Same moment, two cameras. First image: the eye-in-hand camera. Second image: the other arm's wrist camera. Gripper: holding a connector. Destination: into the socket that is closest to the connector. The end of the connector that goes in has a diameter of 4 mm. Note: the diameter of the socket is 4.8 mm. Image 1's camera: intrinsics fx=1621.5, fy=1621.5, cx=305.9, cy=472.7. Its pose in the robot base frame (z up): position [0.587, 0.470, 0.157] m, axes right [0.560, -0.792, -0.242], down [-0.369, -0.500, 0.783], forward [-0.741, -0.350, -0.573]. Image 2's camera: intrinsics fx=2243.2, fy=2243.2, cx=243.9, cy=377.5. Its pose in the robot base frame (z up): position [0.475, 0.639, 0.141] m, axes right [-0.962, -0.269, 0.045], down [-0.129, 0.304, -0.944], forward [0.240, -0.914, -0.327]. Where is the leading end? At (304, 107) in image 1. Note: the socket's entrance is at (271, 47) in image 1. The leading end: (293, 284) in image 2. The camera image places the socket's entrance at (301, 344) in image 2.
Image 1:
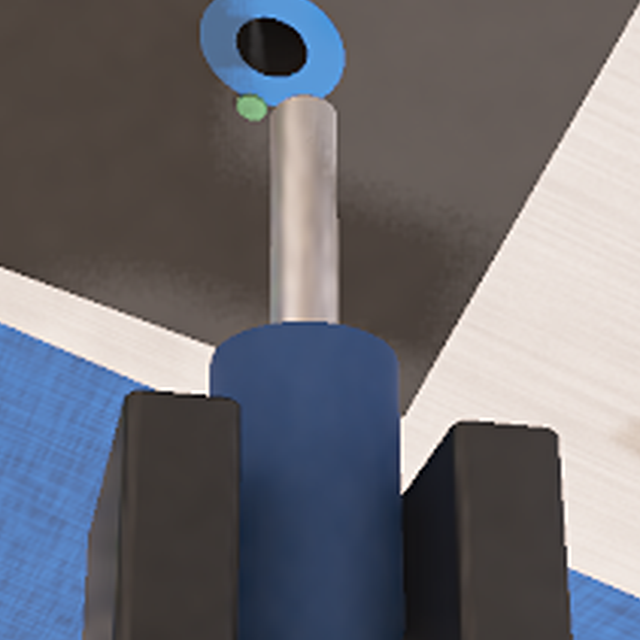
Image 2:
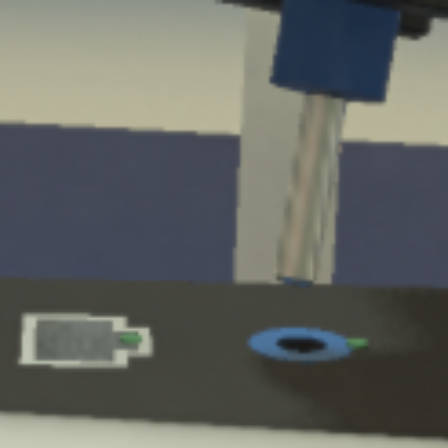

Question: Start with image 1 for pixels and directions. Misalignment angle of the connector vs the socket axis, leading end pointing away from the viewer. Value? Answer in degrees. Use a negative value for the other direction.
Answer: -9
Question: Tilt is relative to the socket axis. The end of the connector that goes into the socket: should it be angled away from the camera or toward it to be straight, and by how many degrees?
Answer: Away from the camera, 9°
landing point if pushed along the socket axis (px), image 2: (290, 333)
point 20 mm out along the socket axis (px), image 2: (313, 131)
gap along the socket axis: 4.8 mm
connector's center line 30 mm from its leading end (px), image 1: (304, 561)
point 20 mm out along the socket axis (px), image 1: (182, 270)
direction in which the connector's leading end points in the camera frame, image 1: [0.00, -0.92, 0.40]
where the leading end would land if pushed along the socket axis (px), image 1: (322, 58)
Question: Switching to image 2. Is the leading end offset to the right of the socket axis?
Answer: no
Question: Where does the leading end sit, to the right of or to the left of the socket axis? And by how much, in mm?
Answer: left, 1.0 mm
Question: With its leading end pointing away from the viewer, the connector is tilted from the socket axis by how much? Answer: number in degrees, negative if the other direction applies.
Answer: -18
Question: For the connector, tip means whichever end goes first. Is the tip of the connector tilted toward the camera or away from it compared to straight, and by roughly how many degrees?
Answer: Toward the camera, 18°
